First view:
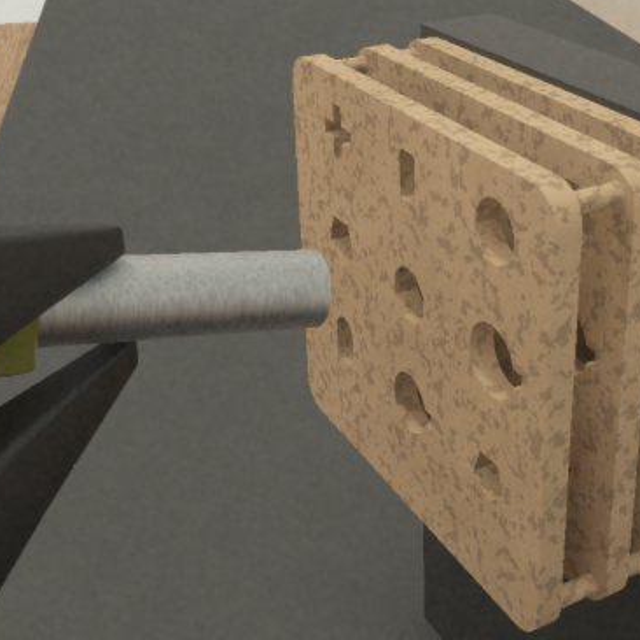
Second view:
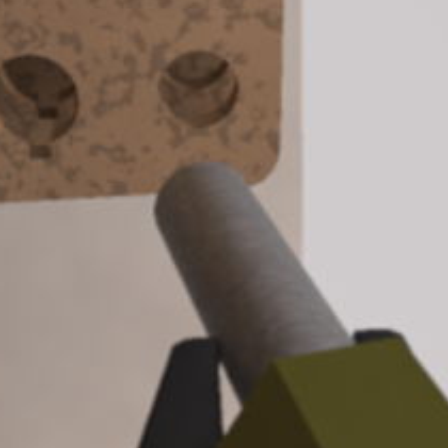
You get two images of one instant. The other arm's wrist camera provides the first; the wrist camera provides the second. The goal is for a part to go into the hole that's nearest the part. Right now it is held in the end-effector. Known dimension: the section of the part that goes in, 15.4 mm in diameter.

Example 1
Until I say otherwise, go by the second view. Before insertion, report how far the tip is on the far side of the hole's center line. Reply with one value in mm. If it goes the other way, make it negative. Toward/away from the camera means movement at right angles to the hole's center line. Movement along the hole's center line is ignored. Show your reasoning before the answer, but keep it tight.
The second view: tip at [201, 206], hole at [198, 90]
The first view: tip at [313, 288], hole at [493, 231]
Let g be the gap along the axis, d the offset away from the second view's camera, and s the offset to the right in the second view
s ≈ -1.6 mm
In the second view it looks 17.6 mm out along the axis: 0.36 g + 0.93 d + 0.01 s = 17.6
In the first view it looks 37.4 mm out along the axis: 0.86 g - 0.47 d - 0.21 s = 37.4
Solving: g = 44.1 mm, d = 1.9 mm
Answer: 1.9
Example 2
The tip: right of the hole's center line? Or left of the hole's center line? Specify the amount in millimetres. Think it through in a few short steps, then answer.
Tip at [201, 206], hole at [198, 90]
Gap along the axis ≈ 44.0 mm
Pushed straight in, it lands at [190, 99]
Its miss has a component of 8.2 px left
Scale that way ≈ 5.2 px/mm
Offset = 8.2 / 5.2 = 1.6 mm
Answer: 1.6 mm left
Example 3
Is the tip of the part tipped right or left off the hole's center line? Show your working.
Tip at [201, 206]
50 mm back along its center line: [312, 402]
If it were straight, that would be at [222, 412]
The difference has a component of 90.8 px right
At about 8.83 px/mm, that's 90.8 / 8.83 = 10.3 mm
Its rear end leans asin(10.3 / 50) = 12° that way, so its tip points left
Answer: left
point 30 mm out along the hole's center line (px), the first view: [371, 262]
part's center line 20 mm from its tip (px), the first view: [217, 293]
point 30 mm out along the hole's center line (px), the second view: [206, 157]
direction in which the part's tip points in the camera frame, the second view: [-0.18, -0.57, 0.80]
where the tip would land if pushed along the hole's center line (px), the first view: [498, 240]
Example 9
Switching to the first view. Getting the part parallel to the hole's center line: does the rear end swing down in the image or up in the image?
down
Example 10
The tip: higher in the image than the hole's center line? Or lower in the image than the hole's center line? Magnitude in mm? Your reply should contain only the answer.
2.1 mm lower
